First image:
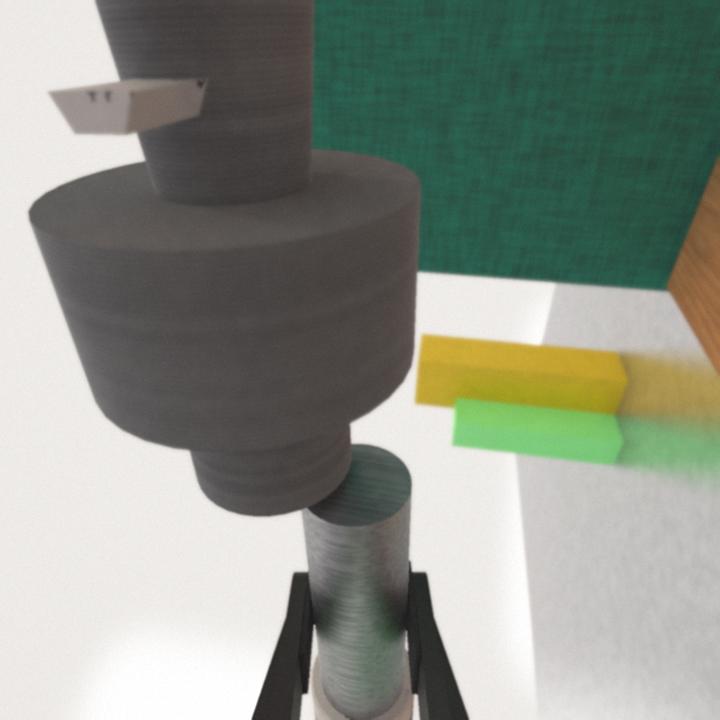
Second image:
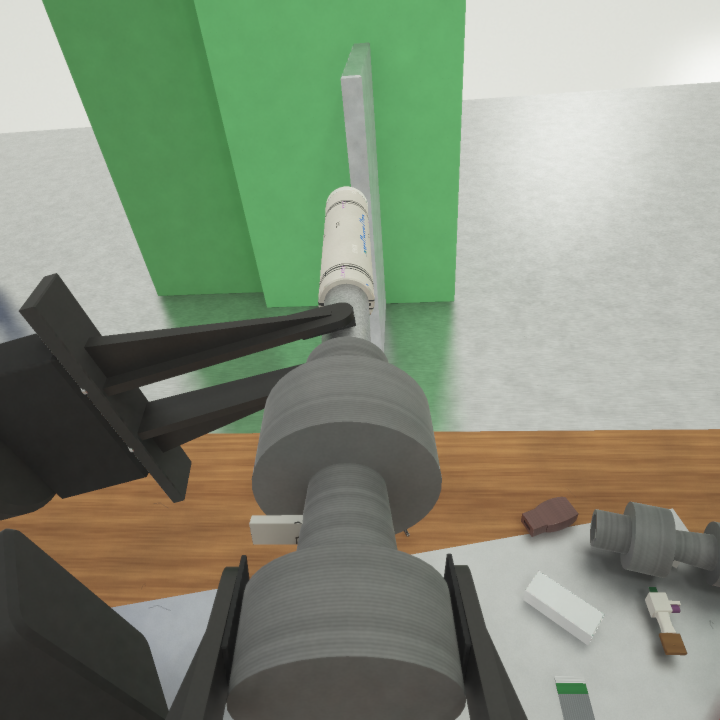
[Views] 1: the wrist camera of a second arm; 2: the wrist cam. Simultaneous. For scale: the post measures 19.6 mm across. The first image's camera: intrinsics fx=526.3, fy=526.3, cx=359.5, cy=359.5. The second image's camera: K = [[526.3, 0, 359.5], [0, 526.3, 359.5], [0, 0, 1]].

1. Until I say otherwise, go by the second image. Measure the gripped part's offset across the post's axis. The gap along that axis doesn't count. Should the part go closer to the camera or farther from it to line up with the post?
Farther
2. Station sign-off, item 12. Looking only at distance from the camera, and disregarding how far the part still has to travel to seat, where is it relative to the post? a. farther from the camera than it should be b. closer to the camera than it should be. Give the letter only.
b
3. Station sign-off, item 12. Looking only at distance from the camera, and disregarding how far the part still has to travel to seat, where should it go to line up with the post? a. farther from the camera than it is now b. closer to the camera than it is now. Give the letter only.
a
